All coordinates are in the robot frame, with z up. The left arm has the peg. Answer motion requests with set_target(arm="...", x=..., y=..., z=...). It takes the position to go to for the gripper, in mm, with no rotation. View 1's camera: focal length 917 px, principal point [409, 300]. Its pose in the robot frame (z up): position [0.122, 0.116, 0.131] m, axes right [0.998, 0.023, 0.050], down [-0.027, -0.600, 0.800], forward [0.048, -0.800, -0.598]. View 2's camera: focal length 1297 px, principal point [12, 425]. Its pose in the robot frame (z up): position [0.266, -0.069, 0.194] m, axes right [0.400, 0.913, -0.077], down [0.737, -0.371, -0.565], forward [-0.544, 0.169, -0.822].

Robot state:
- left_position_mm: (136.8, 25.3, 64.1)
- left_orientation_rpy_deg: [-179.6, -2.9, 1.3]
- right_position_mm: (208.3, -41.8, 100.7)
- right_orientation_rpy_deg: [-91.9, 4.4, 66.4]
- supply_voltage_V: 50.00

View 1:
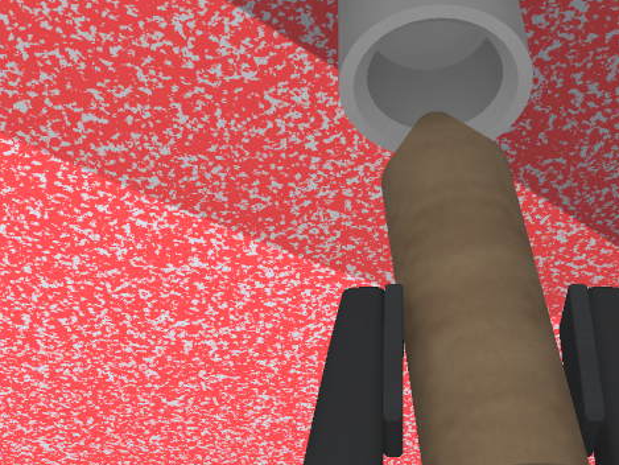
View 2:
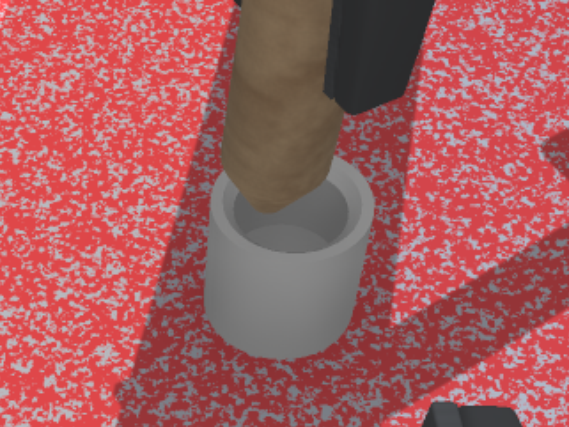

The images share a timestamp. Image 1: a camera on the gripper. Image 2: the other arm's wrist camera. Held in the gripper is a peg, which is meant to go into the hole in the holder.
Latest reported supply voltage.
50.00 V

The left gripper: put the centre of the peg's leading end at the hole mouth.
set_target(arm="left", x=136.9, y=30.4, z=61.5)
